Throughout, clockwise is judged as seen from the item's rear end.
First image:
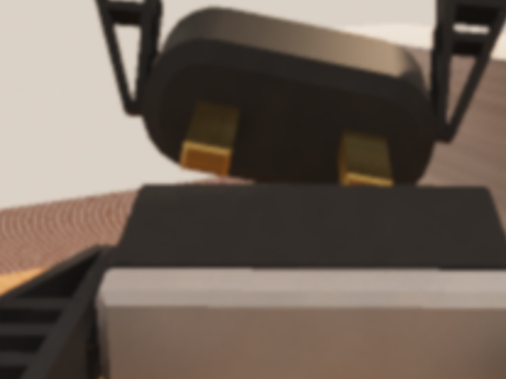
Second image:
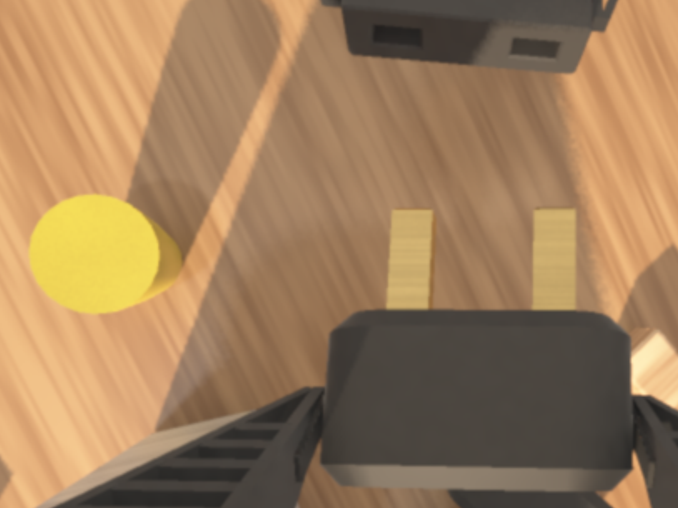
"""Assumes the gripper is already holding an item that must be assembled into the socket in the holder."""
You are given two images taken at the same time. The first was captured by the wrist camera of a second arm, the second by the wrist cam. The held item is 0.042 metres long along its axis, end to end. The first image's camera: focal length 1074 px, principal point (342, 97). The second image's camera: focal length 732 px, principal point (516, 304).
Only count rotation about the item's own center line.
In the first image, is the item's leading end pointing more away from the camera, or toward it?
Toward

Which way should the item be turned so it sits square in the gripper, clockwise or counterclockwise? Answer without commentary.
Clockwise

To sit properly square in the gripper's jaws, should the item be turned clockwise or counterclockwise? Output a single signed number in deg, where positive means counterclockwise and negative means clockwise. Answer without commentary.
-7
